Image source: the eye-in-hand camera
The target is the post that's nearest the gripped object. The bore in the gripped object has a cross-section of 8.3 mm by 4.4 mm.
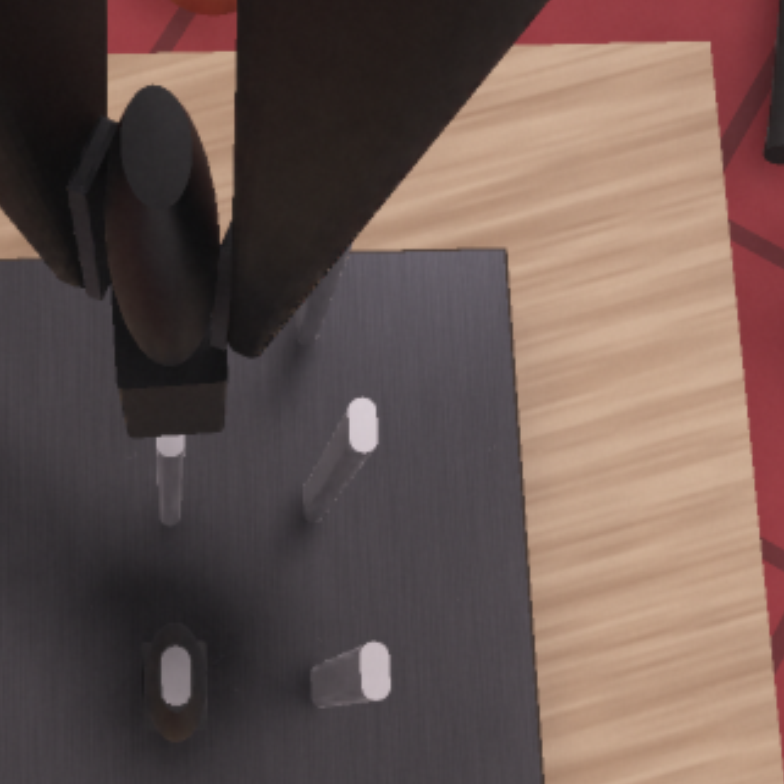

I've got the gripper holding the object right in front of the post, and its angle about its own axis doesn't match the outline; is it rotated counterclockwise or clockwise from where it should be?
It's rotated 2° counterclockwise from where it should be.
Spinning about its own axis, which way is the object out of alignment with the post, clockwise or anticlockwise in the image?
It's out anticlockwise.
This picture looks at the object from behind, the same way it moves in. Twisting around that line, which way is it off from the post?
Counterclockwise.
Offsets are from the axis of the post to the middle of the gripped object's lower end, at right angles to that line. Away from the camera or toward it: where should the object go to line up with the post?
Away from it
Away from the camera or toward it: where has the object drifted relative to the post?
Toward it
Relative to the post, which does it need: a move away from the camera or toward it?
away
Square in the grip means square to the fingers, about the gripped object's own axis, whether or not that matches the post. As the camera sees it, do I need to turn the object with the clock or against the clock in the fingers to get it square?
with
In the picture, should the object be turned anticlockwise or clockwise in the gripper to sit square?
clockwise
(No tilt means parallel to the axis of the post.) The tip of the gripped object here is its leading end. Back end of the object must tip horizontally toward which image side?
Right
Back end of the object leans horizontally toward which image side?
Left
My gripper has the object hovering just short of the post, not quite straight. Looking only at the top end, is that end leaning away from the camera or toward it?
Away from the camera.
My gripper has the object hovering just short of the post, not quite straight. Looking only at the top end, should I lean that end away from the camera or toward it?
Toward the camera.
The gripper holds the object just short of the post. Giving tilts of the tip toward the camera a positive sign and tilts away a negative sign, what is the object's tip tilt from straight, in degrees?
+2°
